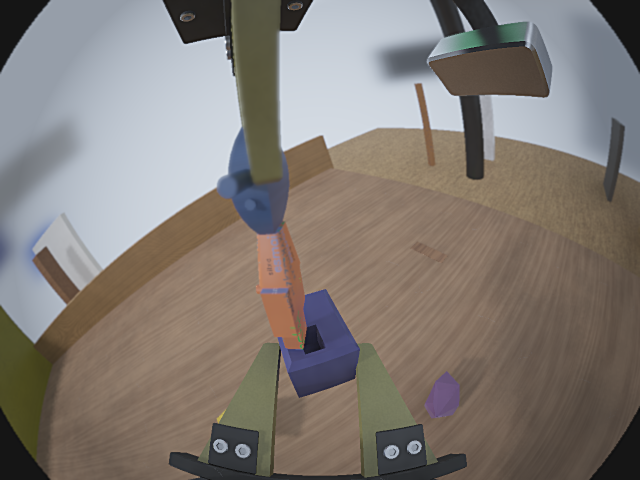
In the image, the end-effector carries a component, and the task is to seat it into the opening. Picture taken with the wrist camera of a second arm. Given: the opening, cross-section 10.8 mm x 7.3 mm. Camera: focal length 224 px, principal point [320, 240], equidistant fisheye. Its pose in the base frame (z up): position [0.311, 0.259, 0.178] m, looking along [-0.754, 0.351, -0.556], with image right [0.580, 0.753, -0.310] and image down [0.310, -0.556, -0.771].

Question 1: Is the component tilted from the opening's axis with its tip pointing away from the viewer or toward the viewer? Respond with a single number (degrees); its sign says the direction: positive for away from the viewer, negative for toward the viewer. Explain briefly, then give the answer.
If it were straight, the component would be seen about 34° from end-on
It's seen about 42° from end-on
Its tail end leans 42 - 34 = 8° away from the viewer, so its tip points toward the viewer
So: -8

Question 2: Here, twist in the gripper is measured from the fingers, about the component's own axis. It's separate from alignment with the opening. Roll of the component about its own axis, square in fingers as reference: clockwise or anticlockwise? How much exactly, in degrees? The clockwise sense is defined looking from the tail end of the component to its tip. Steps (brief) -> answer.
Across its tip, its midline runs from [290, 340] to [304, 340]
Square in the fingers, that would run from [290, 342] to [304, 338]
So it's rolled about 23° clockwise
So: 23 deg clockwise

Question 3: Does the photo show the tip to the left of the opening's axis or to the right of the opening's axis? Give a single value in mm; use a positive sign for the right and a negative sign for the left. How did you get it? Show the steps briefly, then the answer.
Tip at [297, 340], opening at [310, 338]
Gap along the axis ≈ 0.8 mm
Pushed straight in, it lands at [297, 342]
Its miss has a component of 13.4 px to the left
Scale that way ≈ 2.92 px/mm
Offset = 13.4 / 2.92 = 4.6 mm
So: -4.6

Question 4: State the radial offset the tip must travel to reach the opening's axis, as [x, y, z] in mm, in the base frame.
[1.6, 4.1, -1.2]

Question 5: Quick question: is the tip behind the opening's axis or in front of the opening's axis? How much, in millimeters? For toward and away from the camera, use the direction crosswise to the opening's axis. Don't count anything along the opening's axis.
0.3 mm in front

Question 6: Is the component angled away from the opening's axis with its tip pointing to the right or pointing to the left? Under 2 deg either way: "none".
none

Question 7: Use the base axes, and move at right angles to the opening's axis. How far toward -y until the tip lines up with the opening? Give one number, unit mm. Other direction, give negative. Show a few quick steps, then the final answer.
Move to the right ≈ 4.6 mm, along [0.40, 0.88, -0.26]
Move away from the viewer ≈ 0.3 mm, along [-0.91, 0.41, -0.01]
y: 4.6 × 0.88 + 0.3 × 0.41 = 4.2 mm
So: -4.2

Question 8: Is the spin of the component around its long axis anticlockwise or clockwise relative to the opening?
Clockwise

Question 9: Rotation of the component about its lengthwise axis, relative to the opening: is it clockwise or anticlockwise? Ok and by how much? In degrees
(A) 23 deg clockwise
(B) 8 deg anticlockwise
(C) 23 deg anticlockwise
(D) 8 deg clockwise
A

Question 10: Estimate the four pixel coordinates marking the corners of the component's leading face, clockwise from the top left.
[292, 332], [305, 332], [302, 349], [288, 349]

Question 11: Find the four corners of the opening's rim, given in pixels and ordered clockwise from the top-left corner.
[296, 330], [315, 324], [326, 347], [305, 354]

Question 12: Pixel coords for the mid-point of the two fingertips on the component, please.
[261, 176]

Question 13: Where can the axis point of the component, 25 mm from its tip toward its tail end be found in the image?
[282, 281]

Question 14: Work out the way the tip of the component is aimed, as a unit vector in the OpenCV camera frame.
[0.10, 0.91, 0.40]

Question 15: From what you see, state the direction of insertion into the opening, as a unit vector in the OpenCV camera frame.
[0.06, 0.85, 0.53]

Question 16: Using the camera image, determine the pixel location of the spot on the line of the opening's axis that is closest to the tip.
[310, 337]

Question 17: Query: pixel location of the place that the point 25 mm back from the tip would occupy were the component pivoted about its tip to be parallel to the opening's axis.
[285, 289]
